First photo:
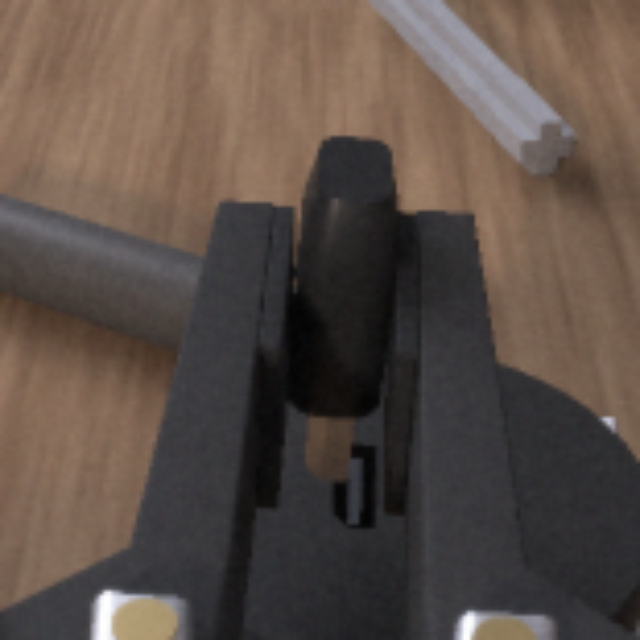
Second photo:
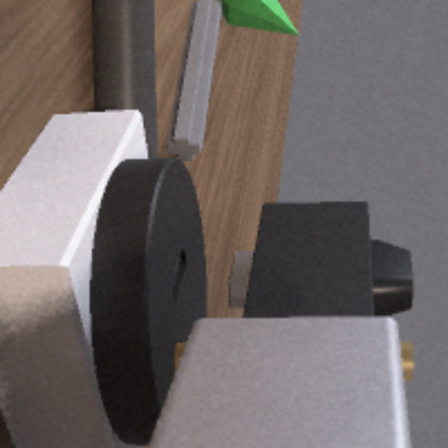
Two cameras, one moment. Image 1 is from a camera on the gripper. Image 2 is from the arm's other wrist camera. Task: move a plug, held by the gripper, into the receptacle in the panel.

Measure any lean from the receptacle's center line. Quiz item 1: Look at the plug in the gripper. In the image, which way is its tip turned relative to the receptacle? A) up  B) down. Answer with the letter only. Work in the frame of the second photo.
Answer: A
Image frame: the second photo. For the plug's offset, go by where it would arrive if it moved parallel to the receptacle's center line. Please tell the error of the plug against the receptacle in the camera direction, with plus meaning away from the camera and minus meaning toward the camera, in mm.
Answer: -7 mm
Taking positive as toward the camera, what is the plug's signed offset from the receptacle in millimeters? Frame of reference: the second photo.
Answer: +7 mm
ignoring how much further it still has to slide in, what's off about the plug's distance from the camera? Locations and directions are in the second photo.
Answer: it's too close
